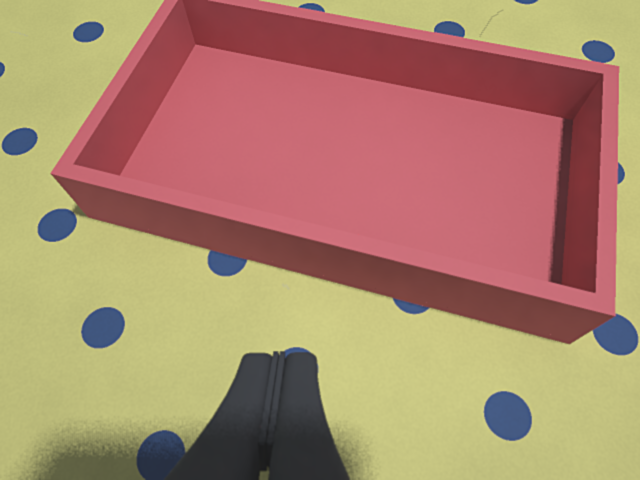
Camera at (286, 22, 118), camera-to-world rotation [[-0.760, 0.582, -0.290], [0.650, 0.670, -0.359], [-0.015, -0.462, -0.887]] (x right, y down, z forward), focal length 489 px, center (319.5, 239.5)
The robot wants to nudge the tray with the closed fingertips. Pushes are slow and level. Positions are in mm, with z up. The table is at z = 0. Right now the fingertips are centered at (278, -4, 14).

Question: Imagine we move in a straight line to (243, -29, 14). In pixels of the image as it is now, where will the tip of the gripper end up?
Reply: (327, 195)

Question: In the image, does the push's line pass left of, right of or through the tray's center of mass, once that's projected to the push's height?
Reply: Through it

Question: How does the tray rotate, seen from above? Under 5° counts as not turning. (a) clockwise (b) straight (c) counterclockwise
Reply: b
